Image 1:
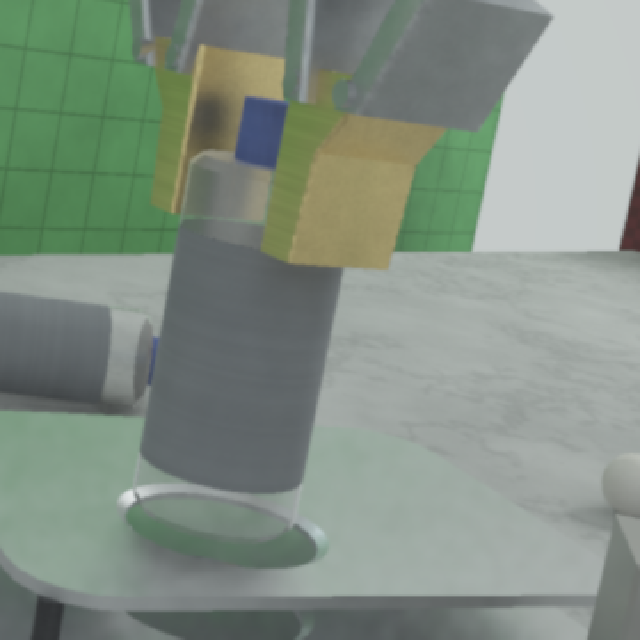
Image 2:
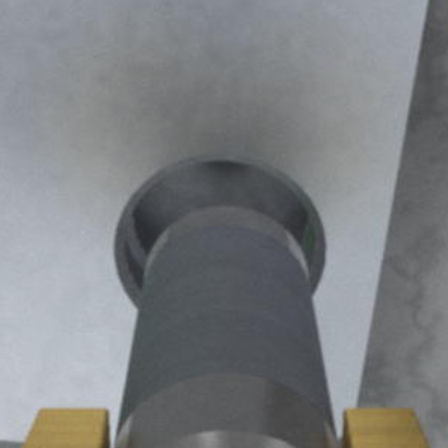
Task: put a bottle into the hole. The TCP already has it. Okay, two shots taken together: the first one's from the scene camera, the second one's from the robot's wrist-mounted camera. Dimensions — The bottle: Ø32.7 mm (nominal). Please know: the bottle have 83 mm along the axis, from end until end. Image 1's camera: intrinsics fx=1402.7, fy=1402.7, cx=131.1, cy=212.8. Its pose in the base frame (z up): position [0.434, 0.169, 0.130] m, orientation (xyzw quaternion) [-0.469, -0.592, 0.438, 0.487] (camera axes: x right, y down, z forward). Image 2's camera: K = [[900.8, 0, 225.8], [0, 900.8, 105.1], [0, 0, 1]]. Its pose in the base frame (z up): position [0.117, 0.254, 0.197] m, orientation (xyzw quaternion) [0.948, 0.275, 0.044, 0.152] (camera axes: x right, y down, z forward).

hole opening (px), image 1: x=222, y=523
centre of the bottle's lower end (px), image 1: x=211, y=513
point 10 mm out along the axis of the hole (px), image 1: x=231, y=476
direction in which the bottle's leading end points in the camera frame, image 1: [-0.17, 0.98, 0.14]
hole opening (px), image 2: x=220, y=252
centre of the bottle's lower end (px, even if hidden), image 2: x=226, y=275
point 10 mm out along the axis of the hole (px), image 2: x=219, y=276
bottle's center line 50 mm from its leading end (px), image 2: x=226, y=440
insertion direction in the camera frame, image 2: [0.00, -0.31, 0.95]
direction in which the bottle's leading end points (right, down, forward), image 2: [0.00, -0.31, 0.95]
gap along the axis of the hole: 2.6 mm
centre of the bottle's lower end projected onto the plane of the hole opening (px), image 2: x=226, y=269
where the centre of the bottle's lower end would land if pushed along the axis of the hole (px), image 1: x=209, y=526
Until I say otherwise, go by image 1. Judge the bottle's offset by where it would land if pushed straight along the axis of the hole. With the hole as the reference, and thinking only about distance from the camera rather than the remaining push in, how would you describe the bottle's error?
Closer to the camera than the target
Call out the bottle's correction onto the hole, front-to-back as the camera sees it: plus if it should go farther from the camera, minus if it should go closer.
+3.2 mm
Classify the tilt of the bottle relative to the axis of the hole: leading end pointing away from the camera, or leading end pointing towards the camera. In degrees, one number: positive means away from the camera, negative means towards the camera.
0
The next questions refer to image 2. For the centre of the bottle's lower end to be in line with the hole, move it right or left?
left
